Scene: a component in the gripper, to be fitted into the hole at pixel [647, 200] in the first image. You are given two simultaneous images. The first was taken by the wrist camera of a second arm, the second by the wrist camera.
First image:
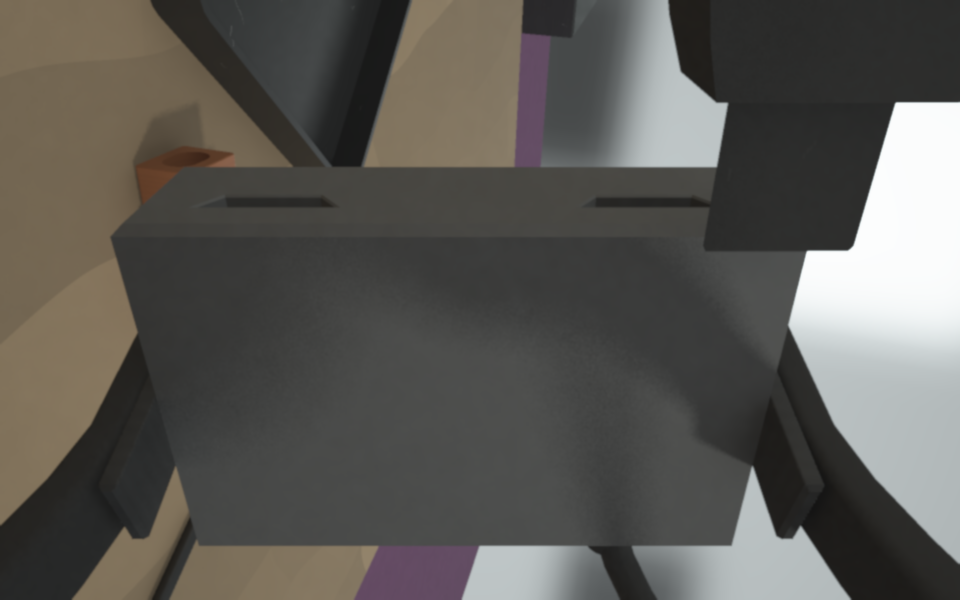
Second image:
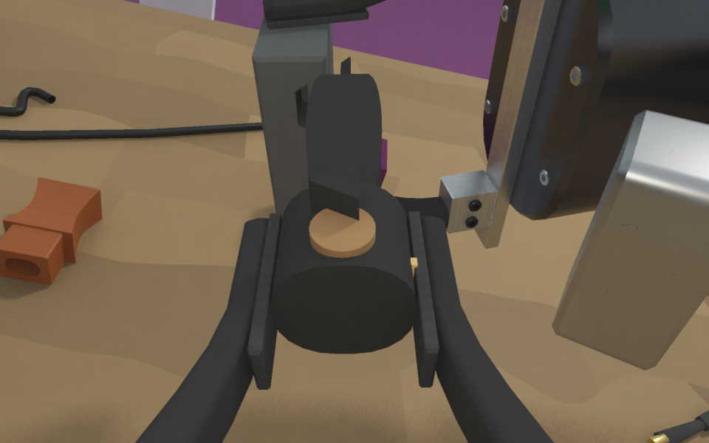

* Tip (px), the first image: (772, 245)
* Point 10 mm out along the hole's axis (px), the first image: (660, 93)
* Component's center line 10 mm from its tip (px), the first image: (800, 123)
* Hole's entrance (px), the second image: (302, 109)
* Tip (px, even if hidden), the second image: (346, 79)
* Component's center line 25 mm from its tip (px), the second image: (345, 142)
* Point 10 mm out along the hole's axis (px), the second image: (300, 133)
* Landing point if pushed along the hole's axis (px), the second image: (346, 79)
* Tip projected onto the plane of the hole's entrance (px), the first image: (771, 249)
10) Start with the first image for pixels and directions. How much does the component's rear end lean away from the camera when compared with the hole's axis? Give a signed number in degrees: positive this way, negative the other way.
0
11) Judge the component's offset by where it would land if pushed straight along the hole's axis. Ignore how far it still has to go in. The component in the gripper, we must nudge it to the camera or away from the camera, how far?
Away from the camera, 7.4 mm.
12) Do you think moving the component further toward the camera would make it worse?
Yes
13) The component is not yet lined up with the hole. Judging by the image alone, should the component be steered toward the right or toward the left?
Toward the left
